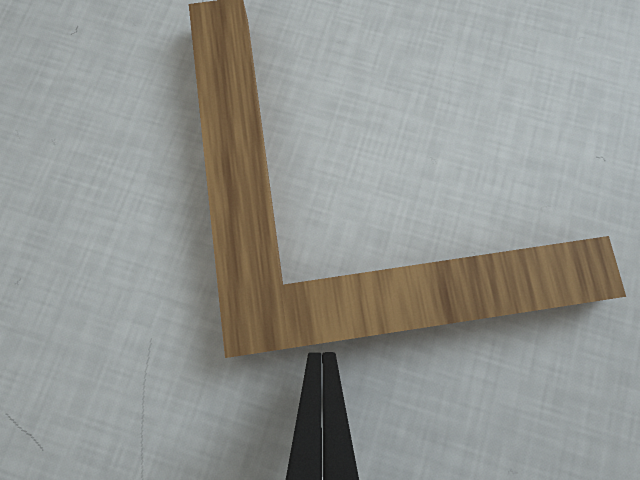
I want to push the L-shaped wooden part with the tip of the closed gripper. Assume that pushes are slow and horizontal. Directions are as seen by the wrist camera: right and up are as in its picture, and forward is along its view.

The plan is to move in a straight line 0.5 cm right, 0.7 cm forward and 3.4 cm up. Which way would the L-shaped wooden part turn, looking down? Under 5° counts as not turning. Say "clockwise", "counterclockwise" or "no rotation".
no rotation

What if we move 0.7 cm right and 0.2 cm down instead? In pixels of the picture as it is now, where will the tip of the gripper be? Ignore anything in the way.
[348, 382]

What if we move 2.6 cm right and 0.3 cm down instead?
[417, 386]
